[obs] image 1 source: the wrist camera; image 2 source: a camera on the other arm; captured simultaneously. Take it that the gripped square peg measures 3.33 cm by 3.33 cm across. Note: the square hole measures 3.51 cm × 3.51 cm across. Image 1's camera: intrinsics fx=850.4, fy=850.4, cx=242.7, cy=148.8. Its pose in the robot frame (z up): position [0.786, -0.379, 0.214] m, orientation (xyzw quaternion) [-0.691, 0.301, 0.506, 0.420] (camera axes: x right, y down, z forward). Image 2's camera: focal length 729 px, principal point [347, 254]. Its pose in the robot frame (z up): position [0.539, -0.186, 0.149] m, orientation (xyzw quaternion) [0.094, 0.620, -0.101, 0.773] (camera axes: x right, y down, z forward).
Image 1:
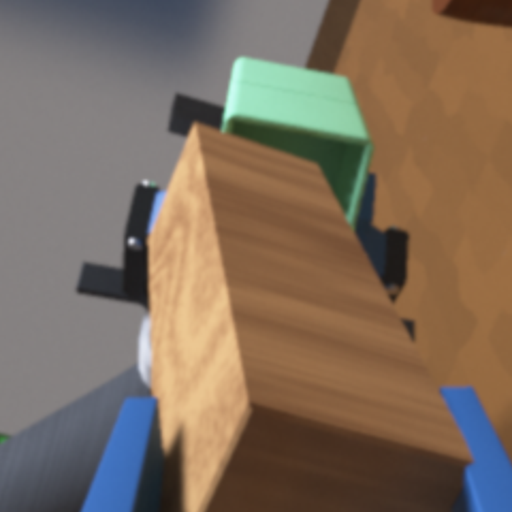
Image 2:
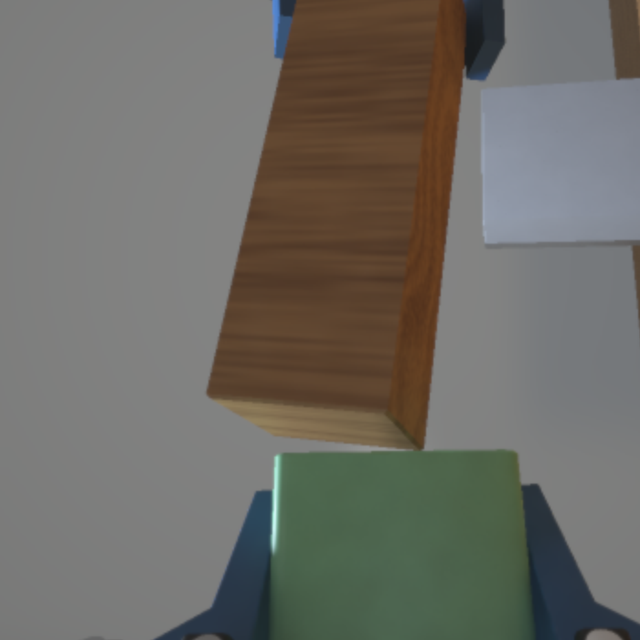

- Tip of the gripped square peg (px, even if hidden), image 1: [232, 200]
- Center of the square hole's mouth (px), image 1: [286, 196]
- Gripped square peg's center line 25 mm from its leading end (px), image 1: [243, 243]
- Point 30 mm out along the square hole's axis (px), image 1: [288, 243]
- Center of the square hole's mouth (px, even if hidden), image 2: [397, 469]
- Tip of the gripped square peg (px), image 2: [321, 426]
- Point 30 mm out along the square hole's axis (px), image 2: [392, 316]
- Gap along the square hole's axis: 8.0 mm
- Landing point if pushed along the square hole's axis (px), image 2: [321, 469]
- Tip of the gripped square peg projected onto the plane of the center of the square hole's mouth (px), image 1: [233, 188]
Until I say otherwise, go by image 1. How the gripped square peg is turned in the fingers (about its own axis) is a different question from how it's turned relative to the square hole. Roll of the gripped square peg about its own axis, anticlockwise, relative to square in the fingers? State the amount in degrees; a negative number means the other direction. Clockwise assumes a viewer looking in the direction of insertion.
-26
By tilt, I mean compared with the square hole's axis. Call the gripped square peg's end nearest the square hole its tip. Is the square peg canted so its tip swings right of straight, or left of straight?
Left
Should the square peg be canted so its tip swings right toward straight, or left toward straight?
Right
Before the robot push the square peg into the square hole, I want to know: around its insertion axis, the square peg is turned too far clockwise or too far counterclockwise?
Too far clockwise
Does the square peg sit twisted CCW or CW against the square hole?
It sits twisted 11° CW.
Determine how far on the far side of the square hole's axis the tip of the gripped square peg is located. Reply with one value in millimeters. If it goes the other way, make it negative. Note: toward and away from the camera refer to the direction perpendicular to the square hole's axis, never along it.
-1.5
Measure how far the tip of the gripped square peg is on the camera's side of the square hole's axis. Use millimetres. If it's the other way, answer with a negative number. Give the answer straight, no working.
1.5
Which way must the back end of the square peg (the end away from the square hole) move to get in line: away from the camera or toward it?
Toward it
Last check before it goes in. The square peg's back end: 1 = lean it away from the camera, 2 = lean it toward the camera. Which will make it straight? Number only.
2
